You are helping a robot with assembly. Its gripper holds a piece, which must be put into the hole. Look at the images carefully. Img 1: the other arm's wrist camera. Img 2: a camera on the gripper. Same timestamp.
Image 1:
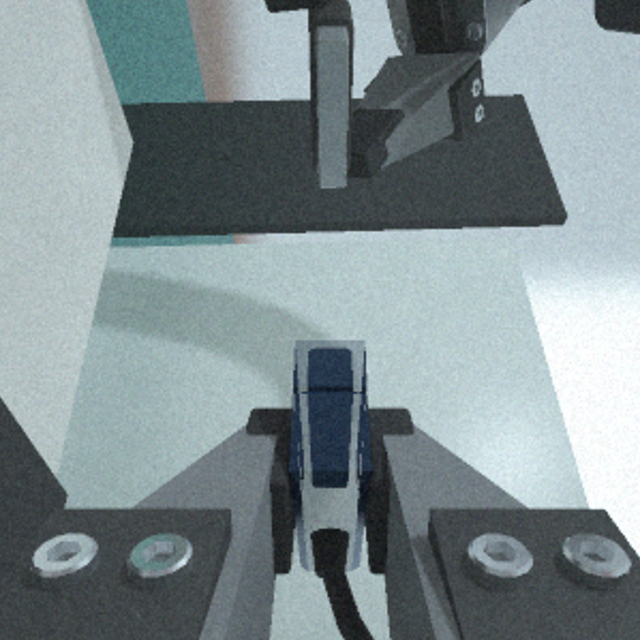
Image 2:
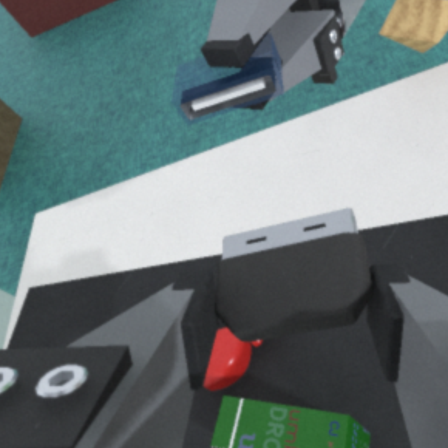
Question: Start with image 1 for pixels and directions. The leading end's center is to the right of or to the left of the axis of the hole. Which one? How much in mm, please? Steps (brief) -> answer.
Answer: Leading end at (332, 122), hole at (330, 407)
Gap along the axis ≈ 64.1 mm
Pushed straight in, it lands at (333, 341)
Its miss has a component of 3.7 px to the right
Scale that way ≈ 5.9 px/mm
Offset = 3.7 / 5.9 = 0.6 mm
Final answer: 0.6 mm right
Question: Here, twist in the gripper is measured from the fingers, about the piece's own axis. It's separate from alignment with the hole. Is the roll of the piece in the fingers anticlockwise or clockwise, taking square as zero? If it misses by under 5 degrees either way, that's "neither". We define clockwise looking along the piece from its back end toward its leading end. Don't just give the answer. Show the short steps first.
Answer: Across its leading end, its midline runs from (317, 122) to (347, 122)
Square in the fingers, that would run from (318, 126) to (346, 117)
So it's rolled about 17° anticlockwise
Final answer: Anticlockwise
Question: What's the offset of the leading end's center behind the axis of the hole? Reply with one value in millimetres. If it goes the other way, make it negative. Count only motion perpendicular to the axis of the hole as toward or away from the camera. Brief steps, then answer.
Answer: Image 1: leading end at (332, 122), hole at (330, 407)
Image 2: leading end at (288, 229), hole at (227, 98)
Let g be the gap along the axis, d the offset away from image 1's camera, and s the offset to the right in image 1
s ≈ 0.6 mm
In image 1 it looks 63.9 mm out along the axis: 0.84 g - 0.55 d = 63.9
In image 2 it looks 16.4 mm across the axis (right is positive): -0.89 d - 0.46 s = 16.4
Solving: g = 63.8 mm, d = -18.7 mm
Final answer: -18.7
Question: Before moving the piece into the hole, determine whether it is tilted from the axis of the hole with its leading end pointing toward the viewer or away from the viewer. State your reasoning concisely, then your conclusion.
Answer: Leading end at (332, 122)
20 mm back along its center line: (329, 81)
If it were straight, that would be at (332, 78)
The difference has a component of 2.5 px away from the viewer
At about 4.09 px/mm, that's 2.5 / 4.09 = 0.6 mm
Its back end leans asin(0.6 / 20) = 2° that way, so its leading end points toward the viewer
Final answer: Toward
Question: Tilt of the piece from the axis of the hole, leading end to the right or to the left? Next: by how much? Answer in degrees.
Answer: 2 degrees right
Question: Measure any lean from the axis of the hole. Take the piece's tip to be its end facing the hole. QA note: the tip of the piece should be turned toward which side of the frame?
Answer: Left
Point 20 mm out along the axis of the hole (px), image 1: (330, 325)
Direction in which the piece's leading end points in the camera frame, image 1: [0.03, 0.78, -0.63]
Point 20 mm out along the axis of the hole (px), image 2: (226, 136)
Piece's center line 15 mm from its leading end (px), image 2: (291, 281)
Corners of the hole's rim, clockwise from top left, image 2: (179, 104), (269, 74), (277, 91), (189, 120)
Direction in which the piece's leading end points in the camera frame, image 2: [-0.06, -0.84, 0.54]
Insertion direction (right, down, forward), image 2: [-0.08, -0.82, 0.57]
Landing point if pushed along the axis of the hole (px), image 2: (277, 80)
